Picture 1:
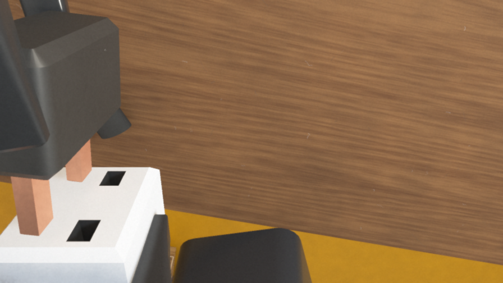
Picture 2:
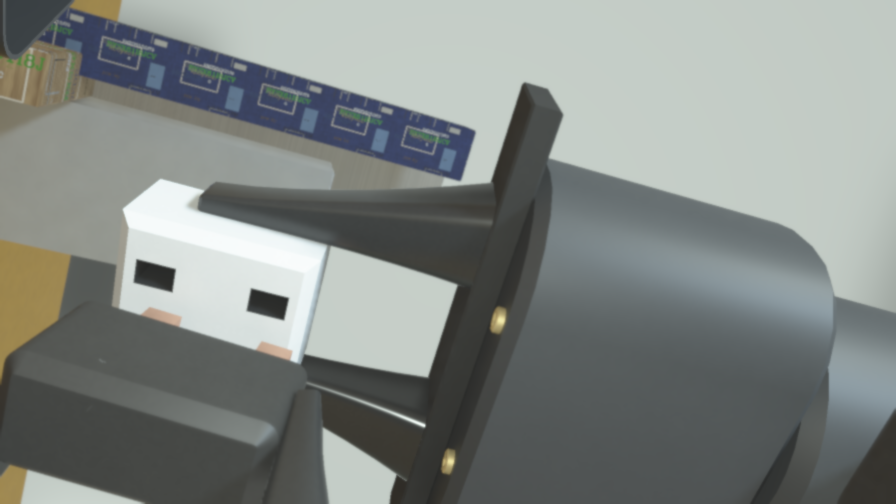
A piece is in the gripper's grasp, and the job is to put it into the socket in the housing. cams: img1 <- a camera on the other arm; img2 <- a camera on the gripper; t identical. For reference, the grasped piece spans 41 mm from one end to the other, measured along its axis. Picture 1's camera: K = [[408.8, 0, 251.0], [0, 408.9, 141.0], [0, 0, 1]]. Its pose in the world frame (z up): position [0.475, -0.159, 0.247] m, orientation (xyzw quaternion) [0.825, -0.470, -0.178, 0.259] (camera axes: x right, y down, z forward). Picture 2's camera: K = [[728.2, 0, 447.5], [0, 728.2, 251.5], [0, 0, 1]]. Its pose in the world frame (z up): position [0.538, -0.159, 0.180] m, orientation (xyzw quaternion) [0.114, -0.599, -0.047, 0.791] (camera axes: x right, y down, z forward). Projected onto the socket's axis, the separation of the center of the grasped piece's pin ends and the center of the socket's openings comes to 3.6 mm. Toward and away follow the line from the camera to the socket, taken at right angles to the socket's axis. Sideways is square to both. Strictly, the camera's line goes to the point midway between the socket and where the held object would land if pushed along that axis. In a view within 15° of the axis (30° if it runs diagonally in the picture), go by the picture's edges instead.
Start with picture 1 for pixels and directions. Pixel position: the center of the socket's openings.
[99, 201]
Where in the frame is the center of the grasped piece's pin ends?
[60, 199]
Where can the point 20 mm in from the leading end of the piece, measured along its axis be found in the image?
[52, 123]
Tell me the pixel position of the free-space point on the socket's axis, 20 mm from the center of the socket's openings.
[84, 130]
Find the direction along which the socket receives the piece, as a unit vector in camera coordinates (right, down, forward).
[0.00, 0.89, 0.46]
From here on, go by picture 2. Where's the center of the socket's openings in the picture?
[211, 290]
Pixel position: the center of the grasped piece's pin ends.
[220, 337]
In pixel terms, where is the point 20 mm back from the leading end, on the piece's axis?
[181, 384]
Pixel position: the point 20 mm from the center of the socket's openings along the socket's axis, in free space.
[174, 342]
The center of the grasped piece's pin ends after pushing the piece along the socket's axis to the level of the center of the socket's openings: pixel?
[225, 327]
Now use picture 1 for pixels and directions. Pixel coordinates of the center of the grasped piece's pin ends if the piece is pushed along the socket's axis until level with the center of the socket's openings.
[64, 211]
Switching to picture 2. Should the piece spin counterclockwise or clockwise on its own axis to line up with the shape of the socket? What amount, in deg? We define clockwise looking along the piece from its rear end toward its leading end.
2° counterclockwise
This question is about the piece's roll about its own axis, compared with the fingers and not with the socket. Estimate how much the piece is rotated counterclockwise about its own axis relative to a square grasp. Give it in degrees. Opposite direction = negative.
-16
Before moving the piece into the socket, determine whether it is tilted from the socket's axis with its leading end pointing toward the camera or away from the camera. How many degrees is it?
5° away
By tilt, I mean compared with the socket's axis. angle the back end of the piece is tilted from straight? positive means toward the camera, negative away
+5°
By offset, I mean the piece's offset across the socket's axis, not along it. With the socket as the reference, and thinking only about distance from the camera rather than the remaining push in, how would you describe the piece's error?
Further from the camera than the target
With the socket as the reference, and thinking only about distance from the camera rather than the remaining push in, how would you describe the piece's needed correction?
Closer to the camera
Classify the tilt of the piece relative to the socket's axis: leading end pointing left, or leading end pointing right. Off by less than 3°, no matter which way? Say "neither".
right
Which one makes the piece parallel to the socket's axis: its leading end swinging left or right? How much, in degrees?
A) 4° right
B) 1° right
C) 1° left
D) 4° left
D
